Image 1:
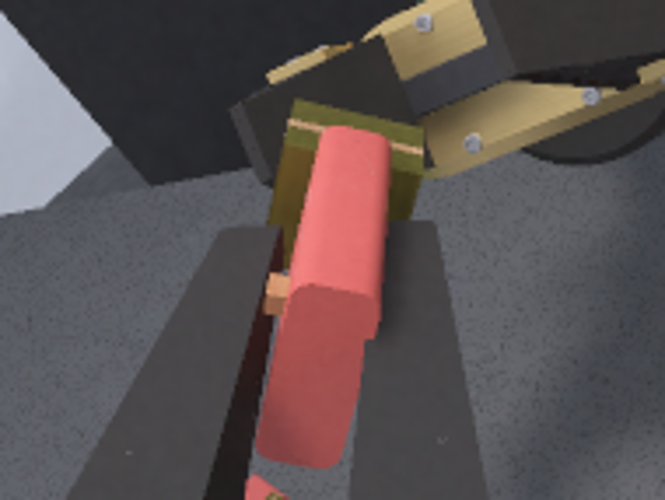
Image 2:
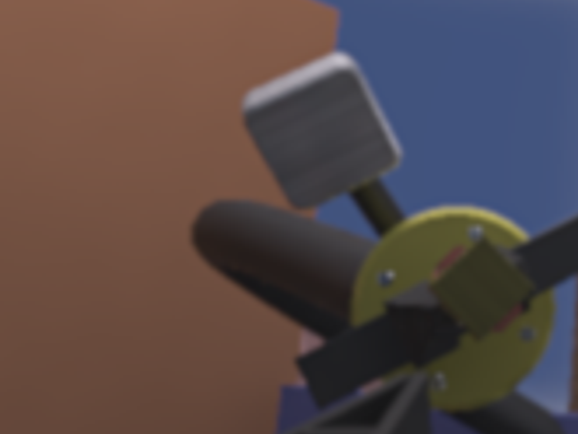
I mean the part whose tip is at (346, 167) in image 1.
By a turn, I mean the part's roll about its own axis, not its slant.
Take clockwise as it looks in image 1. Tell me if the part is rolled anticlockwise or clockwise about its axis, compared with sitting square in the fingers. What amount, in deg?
clockwise, 16°

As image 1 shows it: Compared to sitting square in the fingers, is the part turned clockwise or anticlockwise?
clockwise

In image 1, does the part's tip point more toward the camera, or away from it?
away
